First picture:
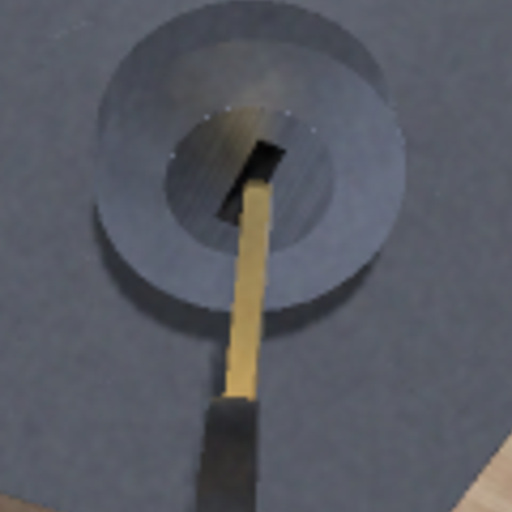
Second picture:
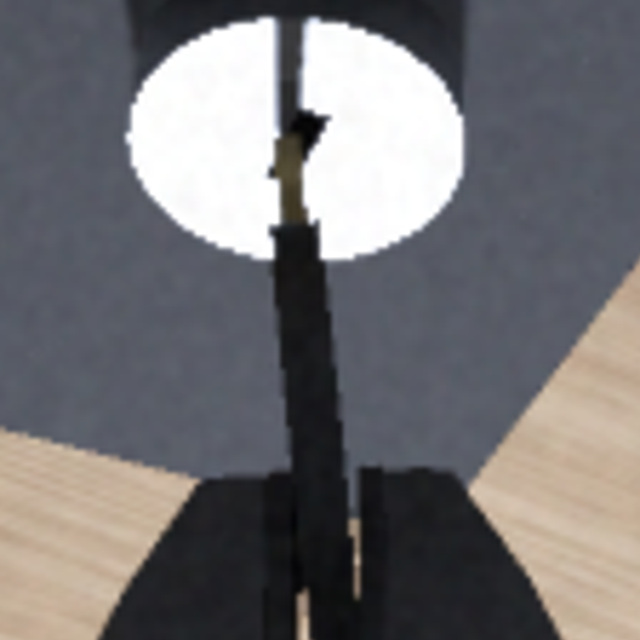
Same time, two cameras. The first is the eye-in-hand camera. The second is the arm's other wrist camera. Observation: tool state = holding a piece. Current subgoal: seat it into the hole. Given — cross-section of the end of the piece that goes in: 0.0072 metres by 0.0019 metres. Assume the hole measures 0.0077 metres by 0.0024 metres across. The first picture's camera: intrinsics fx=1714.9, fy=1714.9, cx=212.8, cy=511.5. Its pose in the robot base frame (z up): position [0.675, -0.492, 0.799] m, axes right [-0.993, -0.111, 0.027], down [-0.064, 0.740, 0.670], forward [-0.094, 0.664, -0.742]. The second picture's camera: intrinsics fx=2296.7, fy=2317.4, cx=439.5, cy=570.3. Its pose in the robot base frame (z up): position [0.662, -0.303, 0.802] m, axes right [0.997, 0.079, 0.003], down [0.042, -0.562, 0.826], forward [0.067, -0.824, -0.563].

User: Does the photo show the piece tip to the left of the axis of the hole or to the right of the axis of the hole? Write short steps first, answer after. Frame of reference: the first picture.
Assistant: Tip at (259, 191), hole at (250, 184)
Gap along the axis ≈ 0.5 mm
Pushed straight in, it lands at (259, 188)
Its miss has a component of 8.5 px right
Scale that way ≈ 12.96 px/mm
Offset = 8.5 / 12.96 = 0.7 mm
Answer: right
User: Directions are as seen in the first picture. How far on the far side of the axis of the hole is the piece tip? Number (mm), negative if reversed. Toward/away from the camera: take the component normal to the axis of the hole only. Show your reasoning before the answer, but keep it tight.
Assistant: The first picture: tip at (259, 191), hole at (250, 184)
The second picture: tip at (287, 149), hole at (297, 147)
Let g be the gap along the axis, d the offset away from the first picture's camera, and s the offset to the right in the first picture
s ≈ 0.7 mm
In the first picture it looks 0.7 mm out along the axis: 0.52 g + 0.85 d = 0.7
In the second picture it looks 0.2 mm out along the axis: 0.71 g - 0.69 d + 0.14 s = 0.2
Solving: g = 0.6 mm, d = 0.5 mm
Answer: 0.5
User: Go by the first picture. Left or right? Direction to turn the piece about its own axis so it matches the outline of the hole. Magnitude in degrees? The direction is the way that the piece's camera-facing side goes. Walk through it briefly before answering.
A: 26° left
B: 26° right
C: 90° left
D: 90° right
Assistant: Across its tip, its midline runs from (246, 191) to (271, 192)
Matched to the hole, that would run from (248, 187) to (270, 196)
So it's rolled about 26° left
Answer: B
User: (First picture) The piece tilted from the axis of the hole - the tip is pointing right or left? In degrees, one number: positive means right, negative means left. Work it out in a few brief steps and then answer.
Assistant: Tip at (259, 191)
20 mm back along its center line: (240, 402)
If it were straight, that would be at (273, 347)
The difference has a component of 37.5 px left
At about 14.37 px/mm, that's 37.5 / 14.37 = 2.6 mm
Its tail end leans asin(2.6 / 20) = 7° that way, so its tip points right
Answer: 7
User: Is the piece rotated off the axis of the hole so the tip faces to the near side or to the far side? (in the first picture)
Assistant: near side
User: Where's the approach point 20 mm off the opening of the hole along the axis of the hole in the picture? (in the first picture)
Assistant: (262, 338)
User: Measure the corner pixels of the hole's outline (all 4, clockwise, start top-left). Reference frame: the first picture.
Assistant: (258, 137), (286, 149), (242, 228), (214, 217)
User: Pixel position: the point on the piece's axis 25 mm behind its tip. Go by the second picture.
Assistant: (306, 346)
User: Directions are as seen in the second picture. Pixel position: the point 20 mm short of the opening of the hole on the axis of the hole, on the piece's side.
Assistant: (288, 364)
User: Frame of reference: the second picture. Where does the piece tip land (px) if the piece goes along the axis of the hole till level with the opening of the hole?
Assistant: (287, 143)
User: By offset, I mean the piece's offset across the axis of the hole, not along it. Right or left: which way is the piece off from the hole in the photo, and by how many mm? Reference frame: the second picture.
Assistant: Left, 0.7 mm
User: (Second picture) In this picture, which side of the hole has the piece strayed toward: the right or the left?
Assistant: It has strayed toward the left.
